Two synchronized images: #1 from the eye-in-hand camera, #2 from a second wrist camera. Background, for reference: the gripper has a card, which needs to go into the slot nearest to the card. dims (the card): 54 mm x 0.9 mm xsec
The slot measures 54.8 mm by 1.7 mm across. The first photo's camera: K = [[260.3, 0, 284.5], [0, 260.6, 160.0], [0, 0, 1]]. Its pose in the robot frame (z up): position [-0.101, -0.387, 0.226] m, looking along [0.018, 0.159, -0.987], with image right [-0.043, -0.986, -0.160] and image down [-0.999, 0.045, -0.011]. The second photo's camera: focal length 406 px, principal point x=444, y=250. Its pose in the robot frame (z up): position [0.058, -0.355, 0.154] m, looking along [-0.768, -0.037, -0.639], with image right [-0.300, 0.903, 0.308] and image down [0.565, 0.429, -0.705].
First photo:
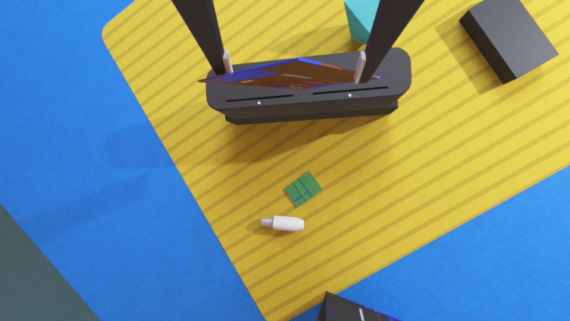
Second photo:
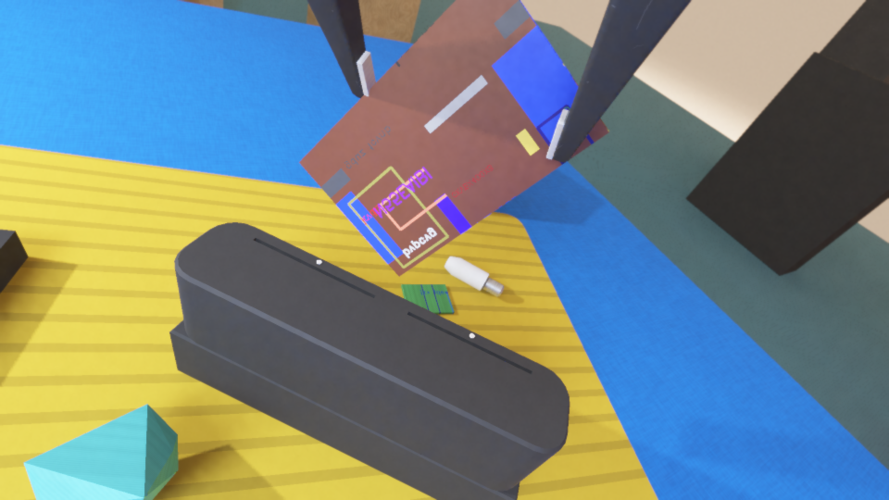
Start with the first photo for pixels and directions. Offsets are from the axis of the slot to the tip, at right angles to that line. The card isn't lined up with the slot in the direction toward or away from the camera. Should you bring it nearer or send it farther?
Farther

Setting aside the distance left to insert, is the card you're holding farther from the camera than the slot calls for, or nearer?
Nearer

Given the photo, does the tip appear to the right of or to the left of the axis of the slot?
left

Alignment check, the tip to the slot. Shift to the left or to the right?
right

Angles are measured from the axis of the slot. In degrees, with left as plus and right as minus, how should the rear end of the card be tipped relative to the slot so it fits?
-24.2°

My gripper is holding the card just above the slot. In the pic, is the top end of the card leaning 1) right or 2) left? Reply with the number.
2

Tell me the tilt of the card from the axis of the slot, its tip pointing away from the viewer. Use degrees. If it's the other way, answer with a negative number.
+17.9

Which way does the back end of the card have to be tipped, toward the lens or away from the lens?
Away from the lens

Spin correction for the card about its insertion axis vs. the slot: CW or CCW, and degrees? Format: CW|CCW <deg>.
CCW 2.9

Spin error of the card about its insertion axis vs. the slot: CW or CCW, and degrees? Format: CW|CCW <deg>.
CW 2.9
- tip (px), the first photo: x=337, y=83
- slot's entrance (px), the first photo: x=349, y=90
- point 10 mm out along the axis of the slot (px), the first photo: x=350, y=86
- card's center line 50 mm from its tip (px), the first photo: x=293, y=78
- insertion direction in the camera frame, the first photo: [0.16, 0.01, 0.99]
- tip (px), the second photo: x=351, y=221
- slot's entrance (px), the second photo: x=314, y=267
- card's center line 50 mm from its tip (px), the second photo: x=454, y=134
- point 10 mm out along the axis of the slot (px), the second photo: x=316, y=250
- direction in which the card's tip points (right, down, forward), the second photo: [-0.74, 0.50, 0.44]
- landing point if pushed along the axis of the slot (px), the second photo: x=339, y=274
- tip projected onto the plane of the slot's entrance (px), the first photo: x=336, y=95
